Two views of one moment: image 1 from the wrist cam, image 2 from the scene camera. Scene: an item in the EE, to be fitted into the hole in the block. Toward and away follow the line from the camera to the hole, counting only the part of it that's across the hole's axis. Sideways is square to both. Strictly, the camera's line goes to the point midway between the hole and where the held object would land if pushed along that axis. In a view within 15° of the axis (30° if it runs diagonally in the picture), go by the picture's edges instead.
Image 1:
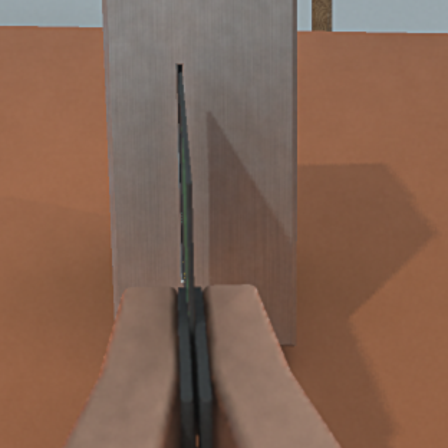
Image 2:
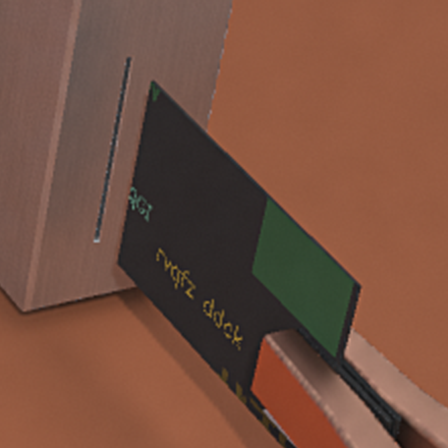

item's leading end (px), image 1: x=183, y=187
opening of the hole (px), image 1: x=182, y=175
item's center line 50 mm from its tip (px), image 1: x=187, y=268
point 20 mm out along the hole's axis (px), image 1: x=183, y=200
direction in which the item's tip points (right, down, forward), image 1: [-0.01, -0.20, 0.98]
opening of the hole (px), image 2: x=113, y=151
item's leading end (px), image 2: x=134, y=173
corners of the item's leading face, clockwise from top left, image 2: x=149, y=85, x=152, y=85, x=120, y=257, x=117, y=258
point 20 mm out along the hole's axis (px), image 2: x=155, y=196
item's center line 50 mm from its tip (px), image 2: x=246, y=291
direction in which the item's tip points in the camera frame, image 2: [-0.38, -0.54, 0.75]
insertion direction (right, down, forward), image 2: [-0.38, -0.54, 0.75]
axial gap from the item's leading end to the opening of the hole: 10 mm
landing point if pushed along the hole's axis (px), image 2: x=113, y=151
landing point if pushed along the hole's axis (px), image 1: x=182, y=174
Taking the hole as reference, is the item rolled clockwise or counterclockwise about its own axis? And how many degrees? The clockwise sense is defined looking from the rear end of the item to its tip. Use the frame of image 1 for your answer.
0°
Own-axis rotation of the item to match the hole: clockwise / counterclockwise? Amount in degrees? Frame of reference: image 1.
0°
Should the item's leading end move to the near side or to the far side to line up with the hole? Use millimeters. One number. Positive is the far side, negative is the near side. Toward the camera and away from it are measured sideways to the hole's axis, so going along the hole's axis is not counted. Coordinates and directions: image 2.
0
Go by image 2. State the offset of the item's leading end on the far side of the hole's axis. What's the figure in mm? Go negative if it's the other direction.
0
